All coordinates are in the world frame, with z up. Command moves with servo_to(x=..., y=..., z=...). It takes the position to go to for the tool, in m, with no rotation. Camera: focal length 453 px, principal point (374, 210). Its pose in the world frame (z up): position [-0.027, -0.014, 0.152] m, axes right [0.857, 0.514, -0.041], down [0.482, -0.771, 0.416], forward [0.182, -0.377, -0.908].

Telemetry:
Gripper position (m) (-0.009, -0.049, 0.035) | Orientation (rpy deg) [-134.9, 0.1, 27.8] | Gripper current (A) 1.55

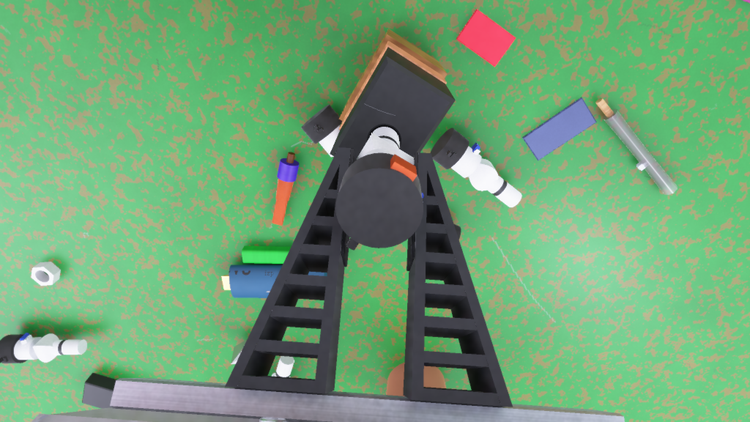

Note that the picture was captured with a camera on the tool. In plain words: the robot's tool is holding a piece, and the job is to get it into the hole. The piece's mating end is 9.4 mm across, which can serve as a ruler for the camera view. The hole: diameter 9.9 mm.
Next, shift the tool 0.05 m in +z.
servo_to(x=-0.009, y=-0.049, z=0.085)
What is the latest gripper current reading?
1.55 A
